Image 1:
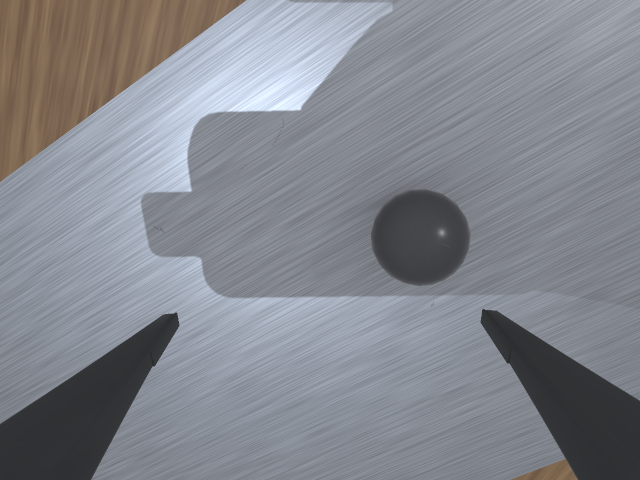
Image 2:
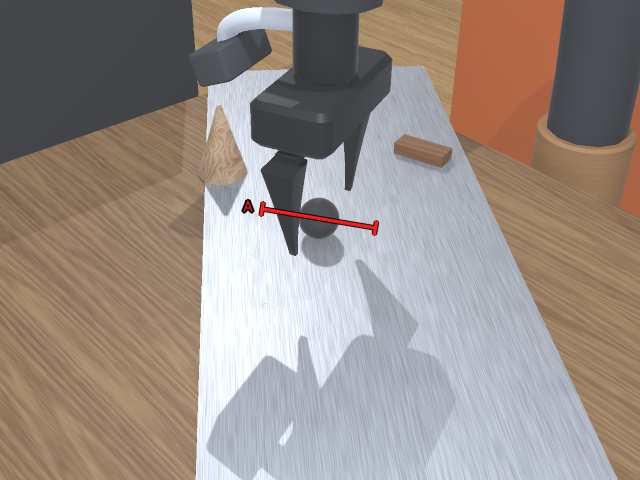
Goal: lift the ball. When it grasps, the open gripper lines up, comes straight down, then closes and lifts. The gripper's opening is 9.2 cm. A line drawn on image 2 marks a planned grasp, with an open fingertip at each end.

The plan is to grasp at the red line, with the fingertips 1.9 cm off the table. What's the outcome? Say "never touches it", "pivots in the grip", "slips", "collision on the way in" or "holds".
holds
